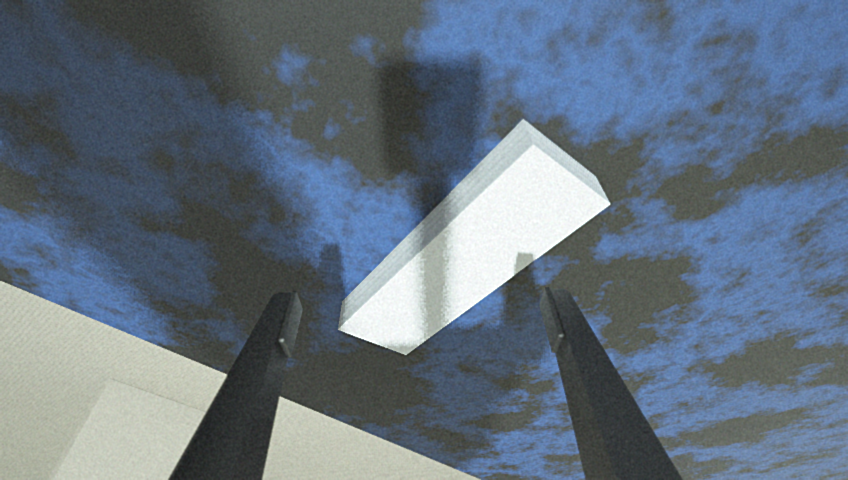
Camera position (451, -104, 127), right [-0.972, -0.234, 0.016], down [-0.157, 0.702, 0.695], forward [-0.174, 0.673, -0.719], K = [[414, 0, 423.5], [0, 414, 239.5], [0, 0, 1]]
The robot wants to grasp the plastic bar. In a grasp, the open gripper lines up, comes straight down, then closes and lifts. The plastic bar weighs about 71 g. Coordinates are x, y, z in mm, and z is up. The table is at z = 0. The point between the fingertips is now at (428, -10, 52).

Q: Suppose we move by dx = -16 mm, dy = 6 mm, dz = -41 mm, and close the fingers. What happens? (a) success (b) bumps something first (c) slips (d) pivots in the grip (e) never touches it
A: b

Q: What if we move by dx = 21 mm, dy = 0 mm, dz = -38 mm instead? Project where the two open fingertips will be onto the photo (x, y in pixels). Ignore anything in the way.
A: (260, 206) and (463, 203)

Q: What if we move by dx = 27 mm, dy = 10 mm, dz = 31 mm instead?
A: (161, 411) and (452, 406)
